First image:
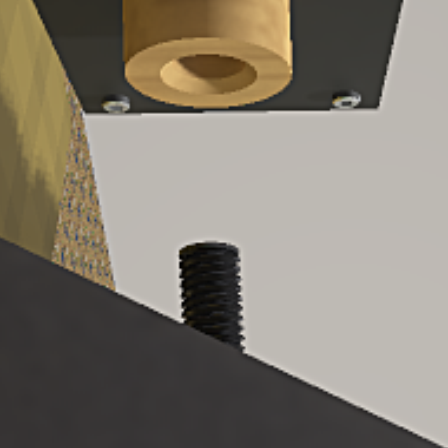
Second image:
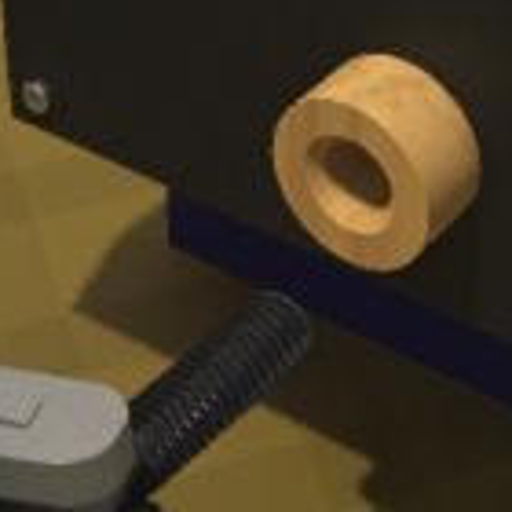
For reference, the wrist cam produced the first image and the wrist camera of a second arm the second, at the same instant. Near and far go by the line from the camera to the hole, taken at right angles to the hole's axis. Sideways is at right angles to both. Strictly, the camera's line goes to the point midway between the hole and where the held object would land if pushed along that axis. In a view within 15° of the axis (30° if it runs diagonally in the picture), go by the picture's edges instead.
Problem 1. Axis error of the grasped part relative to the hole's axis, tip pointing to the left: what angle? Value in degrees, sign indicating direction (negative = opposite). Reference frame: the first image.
0.7
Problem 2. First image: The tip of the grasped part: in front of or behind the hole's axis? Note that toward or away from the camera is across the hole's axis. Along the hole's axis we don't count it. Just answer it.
Behind
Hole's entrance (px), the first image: [209, 75]
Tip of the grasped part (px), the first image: [209, 250]
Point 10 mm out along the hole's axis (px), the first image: [212, 154]
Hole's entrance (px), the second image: [349, 184]
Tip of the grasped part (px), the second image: [284, 325]
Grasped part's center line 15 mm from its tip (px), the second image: [179, 414]
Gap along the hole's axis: 20.0 mm
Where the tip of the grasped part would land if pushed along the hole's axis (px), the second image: [402, 216]
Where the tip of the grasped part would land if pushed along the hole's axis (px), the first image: [203, 97]
